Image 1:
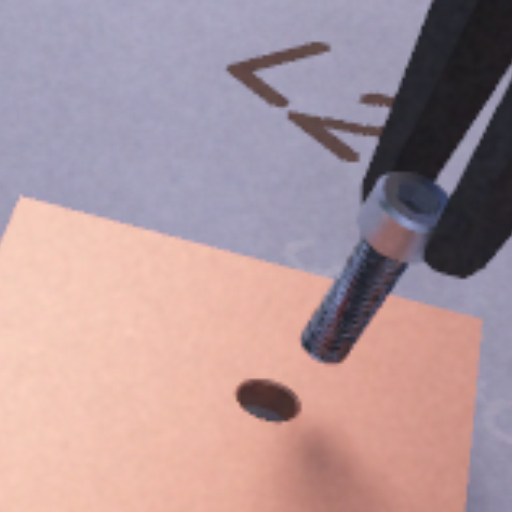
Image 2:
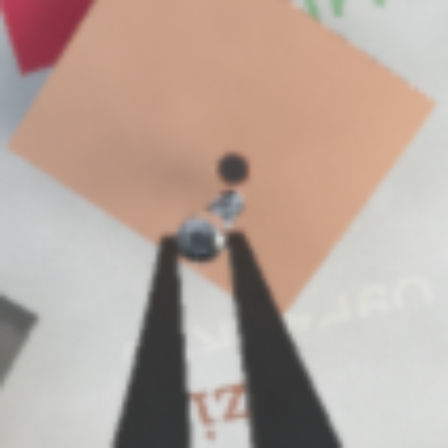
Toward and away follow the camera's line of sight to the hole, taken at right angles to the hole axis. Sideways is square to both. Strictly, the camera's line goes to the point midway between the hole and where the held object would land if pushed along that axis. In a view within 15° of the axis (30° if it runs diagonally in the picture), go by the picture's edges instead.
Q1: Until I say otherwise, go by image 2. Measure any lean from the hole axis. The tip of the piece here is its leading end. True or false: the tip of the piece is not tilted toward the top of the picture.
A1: False
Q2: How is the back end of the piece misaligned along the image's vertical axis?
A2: Tilted down
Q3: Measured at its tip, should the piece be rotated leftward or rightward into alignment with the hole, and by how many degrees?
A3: Leftward, 11°
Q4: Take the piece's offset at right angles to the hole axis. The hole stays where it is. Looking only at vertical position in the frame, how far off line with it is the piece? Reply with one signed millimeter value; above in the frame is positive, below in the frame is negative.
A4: -4.3 mm
